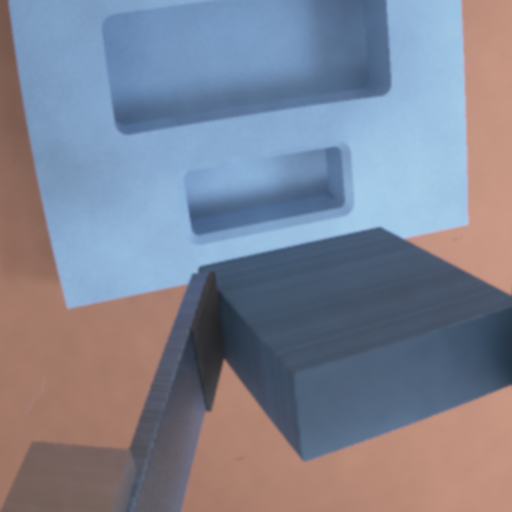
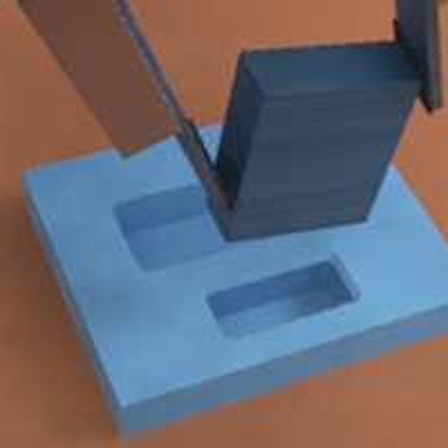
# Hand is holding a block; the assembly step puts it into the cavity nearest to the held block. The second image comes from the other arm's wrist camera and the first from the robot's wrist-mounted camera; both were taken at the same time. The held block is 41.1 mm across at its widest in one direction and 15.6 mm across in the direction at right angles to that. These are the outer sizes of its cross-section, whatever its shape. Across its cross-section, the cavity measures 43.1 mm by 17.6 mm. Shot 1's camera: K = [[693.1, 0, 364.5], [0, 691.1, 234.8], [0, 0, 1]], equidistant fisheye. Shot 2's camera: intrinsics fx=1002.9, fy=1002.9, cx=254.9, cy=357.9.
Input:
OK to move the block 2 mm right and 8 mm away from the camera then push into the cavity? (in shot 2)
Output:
Not yet. Tilt the block's rear end 6° left and 5° towards the camera, pivoting on its leading end. Turn it 2° counterclockwise, as seen from its rear end. Then make that move, and guide it straight in.
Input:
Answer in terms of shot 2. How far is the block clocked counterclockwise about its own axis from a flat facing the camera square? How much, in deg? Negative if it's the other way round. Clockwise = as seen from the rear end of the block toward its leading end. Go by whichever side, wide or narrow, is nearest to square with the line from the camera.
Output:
35
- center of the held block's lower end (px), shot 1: (297, 280)
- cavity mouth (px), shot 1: (269, 192)
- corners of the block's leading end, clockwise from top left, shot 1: (196, 266), (382, 225), (384, 291), (206, 338)
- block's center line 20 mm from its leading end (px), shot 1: (341, 316)
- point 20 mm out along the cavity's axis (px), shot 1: (289, 213)
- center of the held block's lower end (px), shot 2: (287, 212)
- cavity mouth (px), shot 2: (280, 294)
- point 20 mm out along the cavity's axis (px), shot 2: (288, 251)
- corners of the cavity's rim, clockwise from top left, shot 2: (203, 291), (331, 254), (356, 296), (226, 336)
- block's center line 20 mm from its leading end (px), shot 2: (305, 153)
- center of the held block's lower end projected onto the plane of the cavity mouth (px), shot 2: (270, 314)
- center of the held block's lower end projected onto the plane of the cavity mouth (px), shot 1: (249, 217)
